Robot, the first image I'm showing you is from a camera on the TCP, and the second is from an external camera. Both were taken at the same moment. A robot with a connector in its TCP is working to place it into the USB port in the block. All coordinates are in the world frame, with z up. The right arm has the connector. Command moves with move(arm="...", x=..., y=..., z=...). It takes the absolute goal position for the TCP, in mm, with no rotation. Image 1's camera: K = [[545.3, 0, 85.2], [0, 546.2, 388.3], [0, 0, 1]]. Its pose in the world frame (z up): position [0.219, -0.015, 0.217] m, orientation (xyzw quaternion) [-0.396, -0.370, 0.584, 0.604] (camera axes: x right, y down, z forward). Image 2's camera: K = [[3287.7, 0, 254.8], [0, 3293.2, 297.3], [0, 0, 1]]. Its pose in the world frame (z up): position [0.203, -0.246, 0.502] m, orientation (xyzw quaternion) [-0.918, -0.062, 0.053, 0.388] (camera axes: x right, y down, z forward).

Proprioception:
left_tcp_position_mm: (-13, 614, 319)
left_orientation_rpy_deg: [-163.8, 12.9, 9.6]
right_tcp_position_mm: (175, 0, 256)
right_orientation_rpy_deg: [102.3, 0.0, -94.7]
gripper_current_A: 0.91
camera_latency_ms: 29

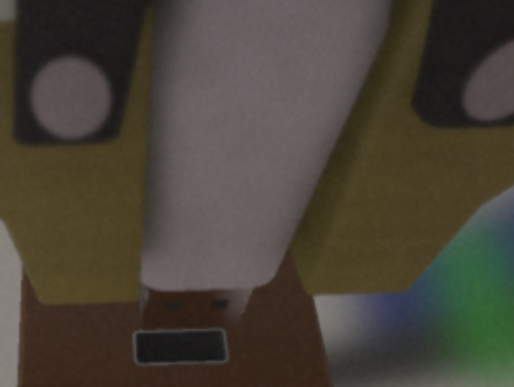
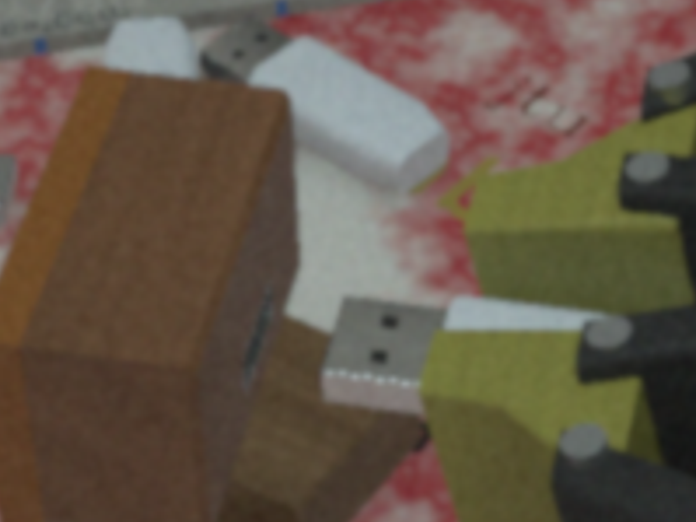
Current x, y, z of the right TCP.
(175, 0, 256)
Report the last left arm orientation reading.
[-163.8, 12.9, 9.6]
